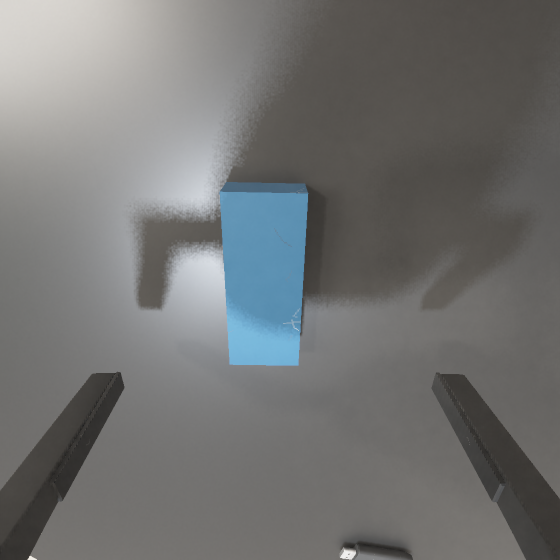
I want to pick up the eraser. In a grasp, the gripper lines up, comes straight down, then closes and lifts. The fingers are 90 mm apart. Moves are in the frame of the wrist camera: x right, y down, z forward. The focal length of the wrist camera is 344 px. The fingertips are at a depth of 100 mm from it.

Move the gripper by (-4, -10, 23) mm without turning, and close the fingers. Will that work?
Yes
